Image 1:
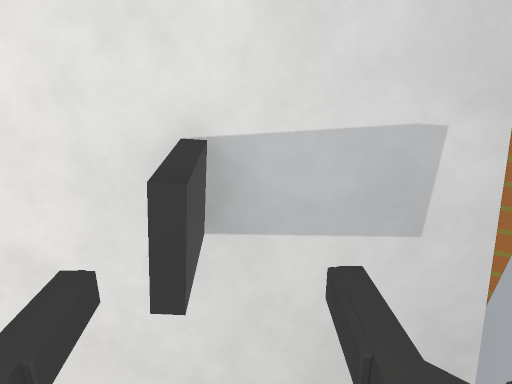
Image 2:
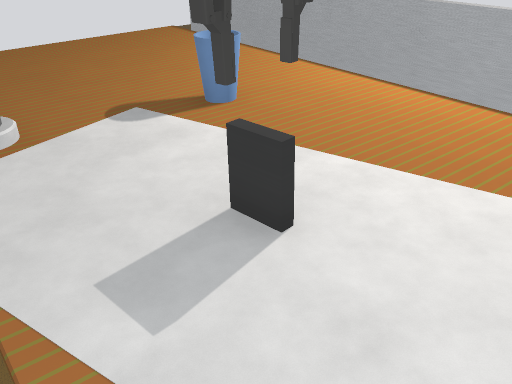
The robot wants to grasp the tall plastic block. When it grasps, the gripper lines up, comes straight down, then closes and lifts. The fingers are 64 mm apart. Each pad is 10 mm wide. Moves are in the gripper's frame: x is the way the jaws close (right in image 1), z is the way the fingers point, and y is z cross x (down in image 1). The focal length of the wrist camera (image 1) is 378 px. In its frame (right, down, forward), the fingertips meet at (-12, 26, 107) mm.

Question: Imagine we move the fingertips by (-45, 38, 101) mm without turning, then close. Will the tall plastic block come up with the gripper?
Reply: Yes.

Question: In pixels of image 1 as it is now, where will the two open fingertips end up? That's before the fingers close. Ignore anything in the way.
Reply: (93, 242) and (207, 240)

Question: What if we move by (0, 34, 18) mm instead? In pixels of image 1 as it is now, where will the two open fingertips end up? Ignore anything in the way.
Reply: (130, 340) and (310, 336)

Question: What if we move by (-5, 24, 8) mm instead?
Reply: (103, 335) and (301, 331)
